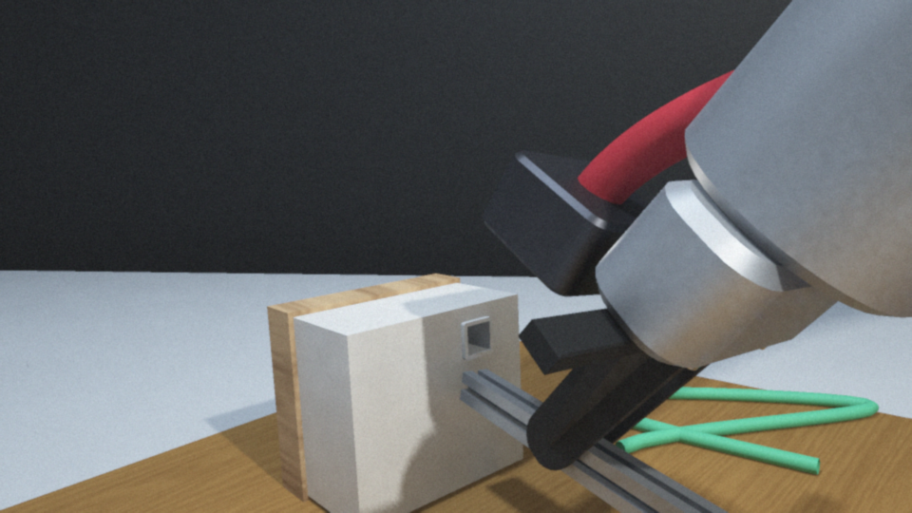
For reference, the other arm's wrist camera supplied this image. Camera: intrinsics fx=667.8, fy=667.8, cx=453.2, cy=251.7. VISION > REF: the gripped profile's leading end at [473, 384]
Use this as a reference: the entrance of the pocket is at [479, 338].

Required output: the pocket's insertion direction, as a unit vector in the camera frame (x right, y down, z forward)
[-0.65, -0.08, 0.76]
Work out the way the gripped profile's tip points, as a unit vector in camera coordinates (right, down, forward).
[-0.53, -0.20, 0.82]
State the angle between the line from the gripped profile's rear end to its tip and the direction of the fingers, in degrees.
55.6
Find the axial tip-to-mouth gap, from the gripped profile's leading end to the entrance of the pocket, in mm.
2.9
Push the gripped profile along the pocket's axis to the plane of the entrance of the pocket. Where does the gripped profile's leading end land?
[467, 382]
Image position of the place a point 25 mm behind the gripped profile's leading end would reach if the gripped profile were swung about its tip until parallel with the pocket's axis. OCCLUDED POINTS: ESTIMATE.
[526, 402]
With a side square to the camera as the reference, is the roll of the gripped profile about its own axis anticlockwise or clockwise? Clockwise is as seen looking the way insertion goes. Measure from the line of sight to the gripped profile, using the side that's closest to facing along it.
anticlockwise
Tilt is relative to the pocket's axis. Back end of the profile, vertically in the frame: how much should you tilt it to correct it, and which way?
8.7°, up
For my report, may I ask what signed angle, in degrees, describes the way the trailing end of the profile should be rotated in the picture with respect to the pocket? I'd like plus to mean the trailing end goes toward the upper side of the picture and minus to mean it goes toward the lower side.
+8.7°
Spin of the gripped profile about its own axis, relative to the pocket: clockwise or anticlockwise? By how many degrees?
6.1° clockwise
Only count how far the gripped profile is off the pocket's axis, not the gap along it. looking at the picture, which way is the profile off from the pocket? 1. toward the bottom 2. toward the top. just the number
1
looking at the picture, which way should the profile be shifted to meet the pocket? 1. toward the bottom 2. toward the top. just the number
2
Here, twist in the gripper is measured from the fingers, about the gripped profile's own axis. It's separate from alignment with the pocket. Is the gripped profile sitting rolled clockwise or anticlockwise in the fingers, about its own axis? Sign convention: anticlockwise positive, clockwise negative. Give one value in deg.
0.4
